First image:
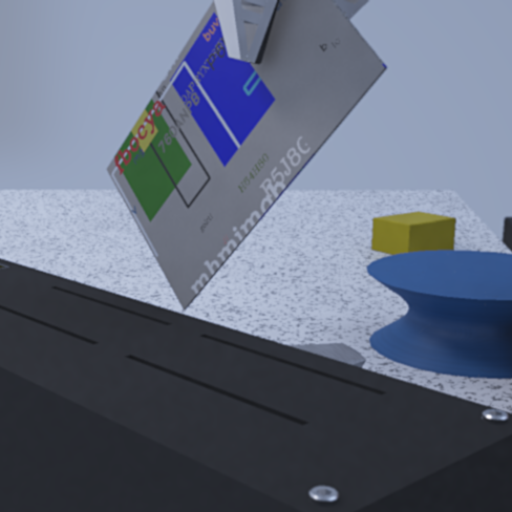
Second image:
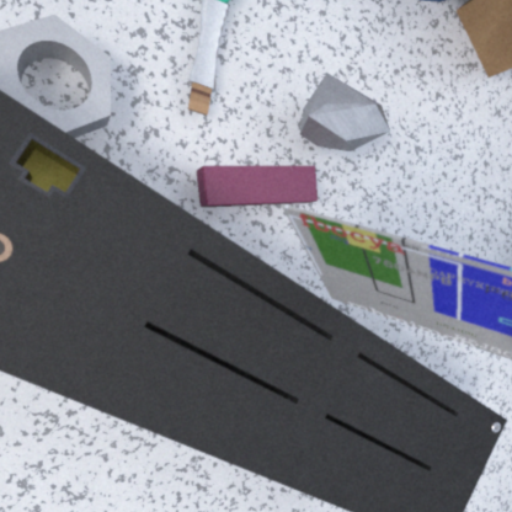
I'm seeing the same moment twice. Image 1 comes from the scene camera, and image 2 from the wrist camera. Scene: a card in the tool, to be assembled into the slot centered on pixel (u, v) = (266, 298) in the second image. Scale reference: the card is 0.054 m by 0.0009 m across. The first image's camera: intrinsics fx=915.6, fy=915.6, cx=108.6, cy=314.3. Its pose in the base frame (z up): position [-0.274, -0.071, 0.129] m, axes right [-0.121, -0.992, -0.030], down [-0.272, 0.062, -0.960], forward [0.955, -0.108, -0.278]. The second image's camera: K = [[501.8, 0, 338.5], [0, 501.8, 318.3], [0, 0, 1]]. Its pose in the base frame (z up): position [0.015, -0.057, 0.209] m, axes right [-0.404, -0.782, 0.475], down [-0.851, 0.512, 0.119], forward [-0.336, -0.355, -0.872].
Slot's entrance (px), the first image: (106, 304)
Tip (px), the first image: (143, 236)
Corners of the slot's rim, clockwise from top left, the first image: (51, 287), (56, 286), (171, 323), (166, 324)
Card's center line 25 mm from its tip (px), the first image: (187, 176)
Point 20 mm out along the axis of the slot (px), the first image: (104, 235)
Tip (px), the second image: (311, 259)
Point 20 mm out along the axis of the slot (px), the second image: (291, 304)
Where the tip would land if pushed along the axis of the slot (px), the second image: (287, 258)
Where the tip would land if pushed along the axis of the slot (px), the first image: (145, 294)
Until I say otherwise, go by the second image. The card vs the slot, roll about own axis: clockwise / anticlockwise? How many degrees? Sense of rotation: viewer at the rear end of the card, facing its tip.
Clockwise, 3.7 degrees
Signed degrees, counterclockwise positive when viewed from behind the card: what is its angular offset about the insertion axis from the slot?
-3.7
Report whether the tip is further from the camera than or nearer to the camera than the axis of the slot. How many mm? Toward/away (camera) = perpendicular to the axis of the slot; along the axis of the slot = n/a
Further, 5.5 mm
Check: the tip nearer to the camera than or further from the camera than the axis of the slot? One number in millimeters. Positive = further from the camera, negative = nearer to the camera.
5.5
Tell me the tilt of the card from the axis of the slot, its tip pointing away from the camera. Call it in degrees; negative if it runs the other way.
-40.4
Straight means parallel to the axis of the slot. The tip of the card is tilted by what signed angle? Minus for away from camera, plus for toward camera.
+40.4°
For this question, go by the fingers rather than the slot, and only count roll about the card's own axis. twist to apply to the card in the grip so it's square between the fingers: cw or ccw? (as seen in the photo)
cw
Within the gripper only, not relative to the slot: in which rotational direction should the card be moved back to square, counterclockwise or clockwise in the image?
Clockwise
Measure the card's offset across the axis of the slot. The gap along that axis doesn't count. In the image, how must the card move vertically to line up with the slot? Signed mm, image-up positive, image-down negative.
-13.5 mm
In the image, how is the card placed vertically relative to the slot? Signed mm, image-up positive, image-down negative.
+13.5 mm
